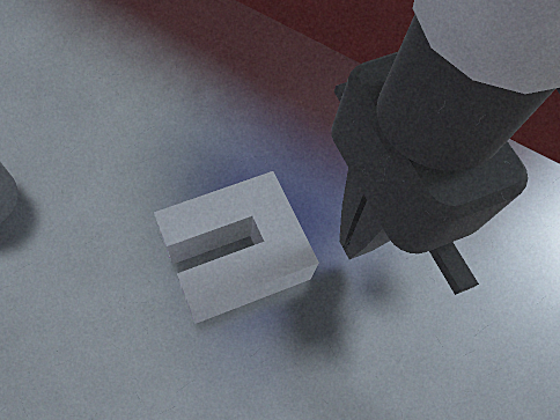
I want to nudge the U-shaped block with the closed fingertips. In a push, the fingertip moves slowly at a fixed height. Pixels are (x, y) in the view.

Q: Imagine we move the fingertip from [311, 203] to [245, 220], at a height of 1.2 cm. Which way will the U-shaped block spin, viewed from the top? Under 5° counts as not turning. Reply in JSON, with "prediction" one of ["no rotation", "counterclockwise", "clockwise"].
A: {"prediction": "counterclockwise"}

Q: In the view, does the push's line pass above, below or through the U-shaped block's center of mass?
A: Above it

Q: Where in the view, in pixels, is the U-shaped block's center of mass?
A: [238, 245]

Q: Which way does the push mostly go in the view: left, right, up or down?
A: left
